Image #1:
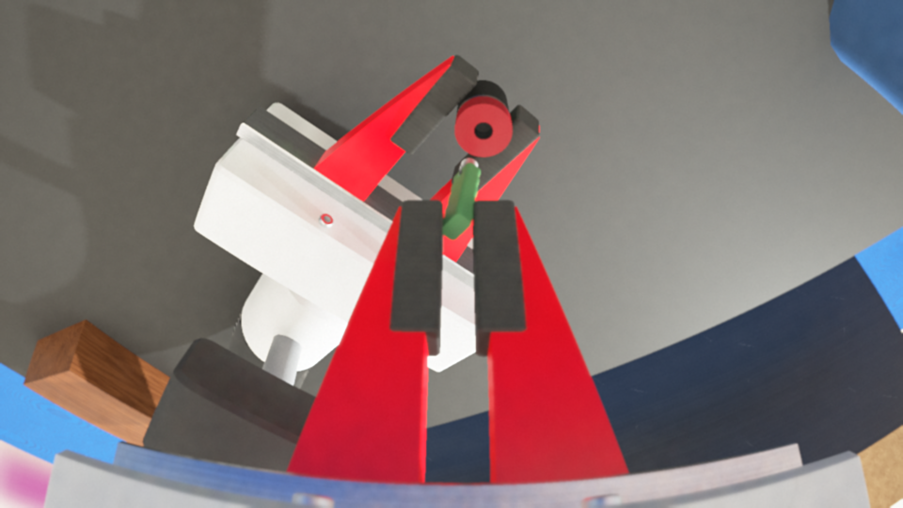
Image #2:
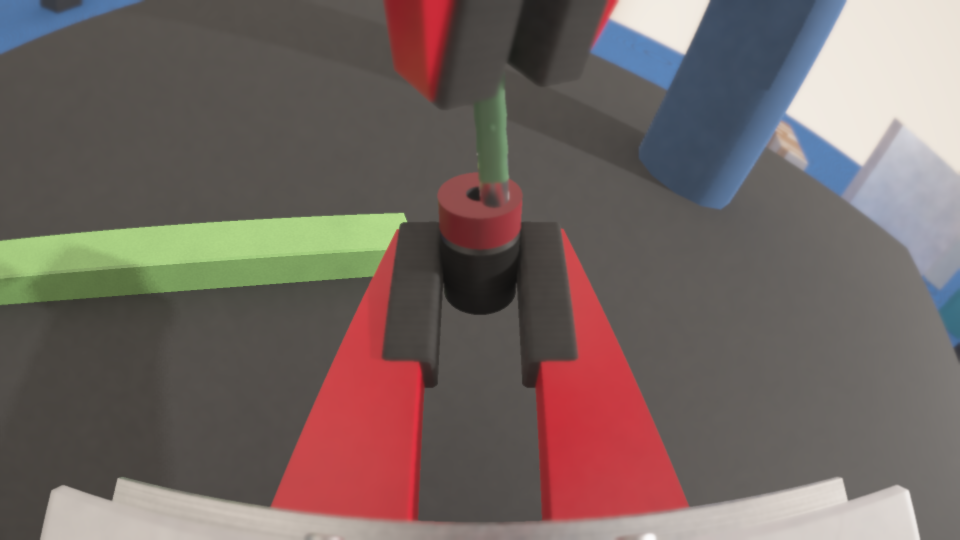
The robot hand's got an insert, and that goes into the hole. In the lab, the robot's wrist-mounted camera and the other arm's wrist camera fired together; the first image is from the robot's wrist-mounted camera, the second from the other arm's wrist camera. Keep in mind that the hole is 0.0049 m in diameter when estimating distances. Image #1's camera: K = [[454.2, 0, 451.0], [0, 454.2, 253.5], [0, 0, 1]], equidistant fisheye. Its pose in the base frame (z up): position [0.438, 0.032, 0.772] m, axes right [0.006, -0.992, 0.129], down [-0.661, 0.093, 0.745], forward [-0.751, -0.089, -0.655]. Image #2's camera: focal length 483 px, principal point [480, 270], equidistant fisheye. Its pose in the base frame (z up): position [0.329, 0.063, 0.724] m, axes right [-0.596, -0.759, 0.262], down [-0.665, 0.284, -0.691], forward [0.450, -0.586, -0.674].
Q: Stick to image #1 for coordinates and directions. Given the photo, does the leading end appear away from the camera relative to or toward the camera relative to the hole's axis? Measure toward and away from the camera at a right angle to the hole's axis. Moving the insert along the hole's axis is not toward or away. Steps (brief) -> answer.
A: Image #1: leading end at [469, 165], hole at [483, 131]
Image #2: leading end at [494, 199], hole at [480, 193]
Let g be the gap along the axis, d the offset away from image #1's camera, and s the offset to the right in image #1
s ≈ -3.5 mm
In image #1 it looks 8.7 mm out along the axis: 0.37 g + 0.93 d + 0.04 s = 8.7
In image #2 it looks -0.9 mm out along the axis: 0.84 g - 0.42 d + 0.34 s = -0.9
Solving: g = 4.3 mm, d = 7.8 mm
=> Away
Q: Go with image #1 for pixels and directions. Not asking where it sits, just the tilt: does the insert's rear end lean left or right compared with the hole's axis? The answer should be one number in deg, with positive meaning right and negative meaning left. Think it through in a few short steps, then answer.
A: Leading end at [469, 165]
20 mm back along its center line: [460, 206]
If it were straight, that would be at [467, 206]
The difference has a component of 7.3 px left
At about 4.65 px/mm, that's 7.3 / 4.65 = 1.6 mm
Its rear end leans asin(1.6 / 20) = 5° that way, so its leading end points right
=> -5
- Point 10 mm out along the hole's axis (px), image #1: [483, 146]
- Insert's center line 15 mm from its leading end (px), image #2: [489, 111]
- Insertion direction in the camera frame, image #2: [0.00, 0.75, 0.67]
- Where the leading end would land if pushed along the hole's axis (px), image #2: [494, 221]
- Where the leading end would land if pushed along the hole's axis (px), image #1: [469, 158]
